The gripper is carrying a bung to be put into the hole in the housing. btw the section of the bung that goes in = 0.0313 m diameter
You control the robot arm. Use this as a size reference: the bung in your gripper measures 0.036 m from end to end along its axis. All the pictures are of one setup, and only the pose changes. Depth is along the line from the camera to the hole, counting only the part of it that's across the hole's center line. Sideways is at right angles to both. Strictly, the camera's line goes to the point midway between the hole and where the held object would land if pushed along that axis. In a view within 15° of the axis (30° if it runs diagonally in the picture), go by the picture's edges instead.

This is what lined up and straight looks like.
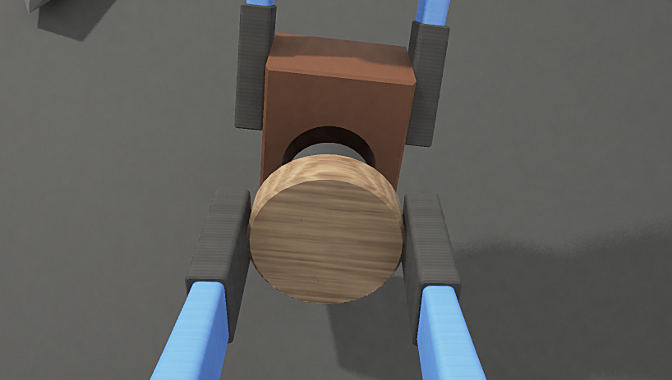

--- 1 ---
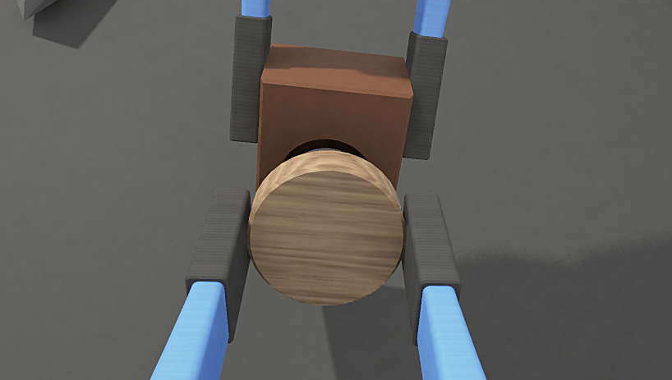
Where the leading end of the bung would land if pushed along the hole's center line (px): (325,182)

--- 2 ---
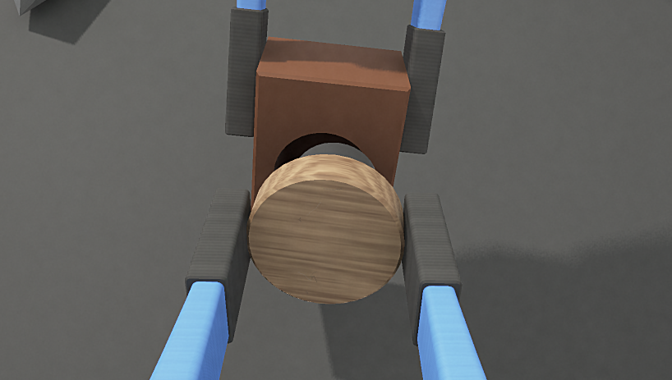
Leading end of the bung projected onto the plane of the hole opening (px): (334,176)

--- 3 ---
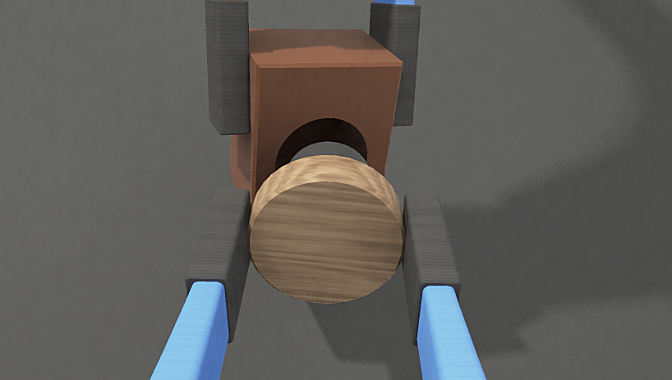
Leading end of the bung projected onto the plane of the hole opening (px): (323,172)

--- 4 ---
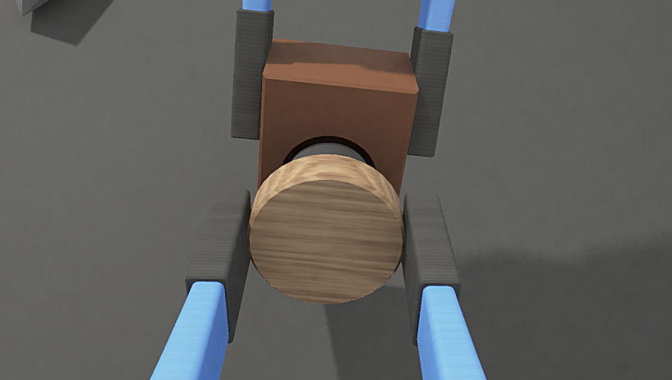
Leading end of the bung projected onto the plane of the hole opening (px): (328,180)

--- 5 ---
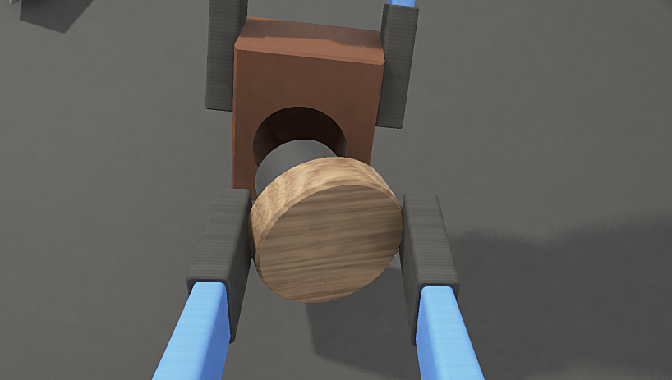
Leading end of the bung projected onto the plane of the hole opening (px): (299,158)

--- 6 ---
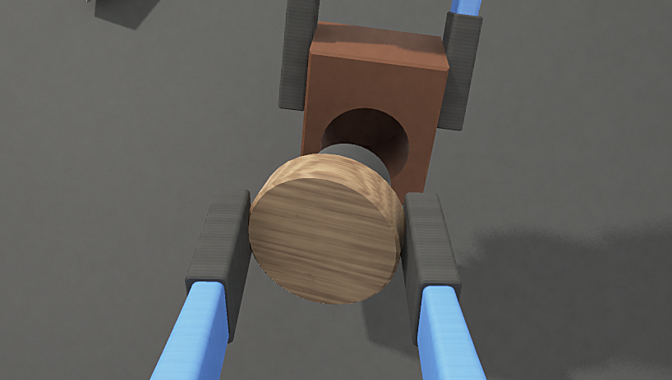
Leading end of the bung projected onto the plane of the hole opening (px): (352,148)

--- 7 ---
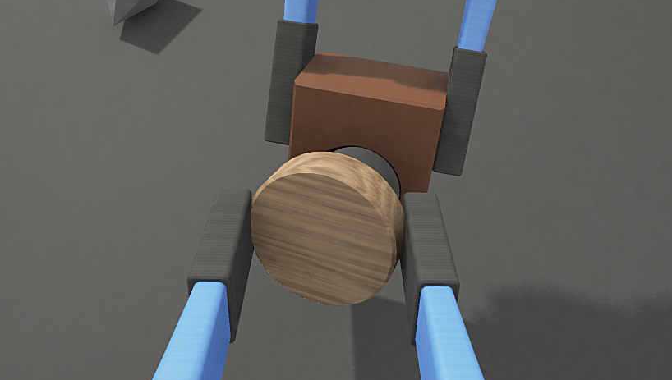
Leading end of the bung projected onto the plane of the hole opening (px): (359,183)
